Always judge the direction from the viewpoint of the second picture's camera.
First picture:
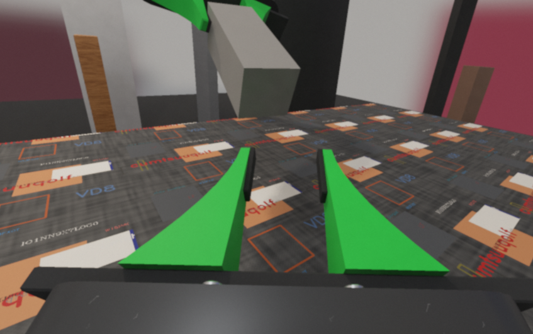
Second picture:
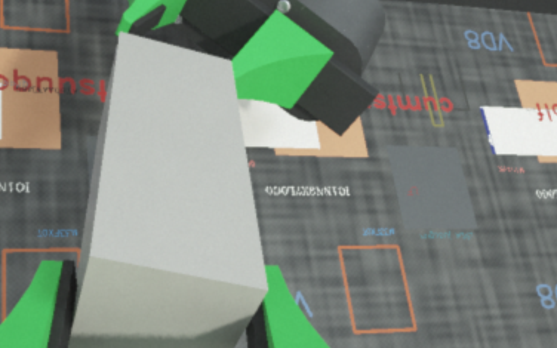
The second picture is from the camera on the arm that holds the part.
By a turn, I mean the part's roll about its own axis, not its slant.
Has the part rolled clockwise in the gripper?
yes

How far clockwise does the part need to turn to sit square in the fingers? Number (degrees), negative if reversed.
-14

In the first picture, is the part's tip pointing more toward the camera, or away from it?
toward
